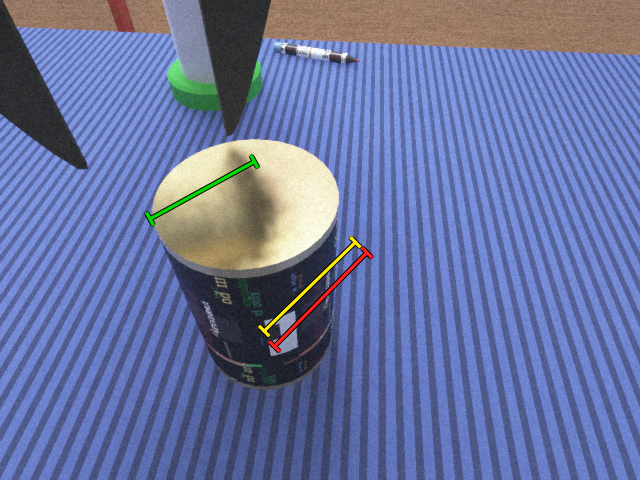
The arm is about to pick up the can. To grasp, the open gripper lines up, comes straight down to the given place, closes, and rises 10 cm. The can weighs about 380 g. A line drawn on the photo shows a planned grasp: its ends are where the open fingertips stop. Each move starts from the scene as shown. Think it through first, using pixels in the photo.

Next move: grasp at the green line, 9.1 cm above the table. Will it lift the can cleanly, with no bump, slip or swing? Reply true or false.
Open fingertips: (149, 218) and (254, 161)
Way in: clear.
The fingers overlap it by 1.9 cm from their tips.
They meet a corner or a slope.
That's too steep for friction to hold.
Answer: false

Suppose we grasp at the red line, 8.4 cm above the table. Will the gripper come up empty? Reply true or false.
Open fingertips: (274, 346) and (366, 252)
Way in: clear.
Between the pads: nothing. They close 0.5 cm to the side of it.
Answer: true
